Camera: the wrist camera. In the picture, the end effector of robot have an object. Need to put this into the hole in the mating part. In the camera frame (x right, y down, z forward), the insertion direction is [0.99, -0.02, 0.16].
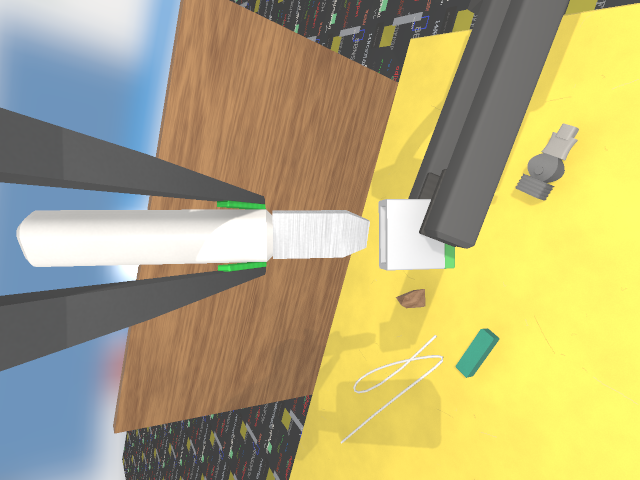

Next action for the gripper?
Turn the object 30° anticlockwise, as seen from its back end. Then slide it straight in.

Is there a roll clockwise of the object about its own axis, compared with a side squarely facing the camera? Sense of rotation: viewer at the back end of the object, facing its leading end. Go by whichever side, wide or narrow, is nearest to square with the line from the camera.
yes

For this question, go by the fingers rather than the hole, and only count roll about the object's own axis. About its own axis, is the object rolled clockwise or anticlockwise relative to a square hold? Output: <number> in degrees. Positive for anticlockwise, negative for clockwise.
-30
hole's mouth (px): (383, 234)
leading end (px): (367, 234)
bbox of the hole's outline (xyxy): [380, 206, 385, 263]
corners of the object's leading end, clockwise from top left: (369, 220), (369, 221), (366, 247), (365, 245)
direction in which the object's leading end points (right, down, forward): [0.99, -0.01, 0.13]
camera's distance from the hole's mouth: 13.0 cm
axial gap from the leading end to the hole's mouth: 5.4 mm
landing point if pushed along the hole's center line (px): (382, 233)
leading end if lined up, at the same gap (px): (367, 234)
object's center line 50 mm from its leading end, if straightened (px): (215, 236)
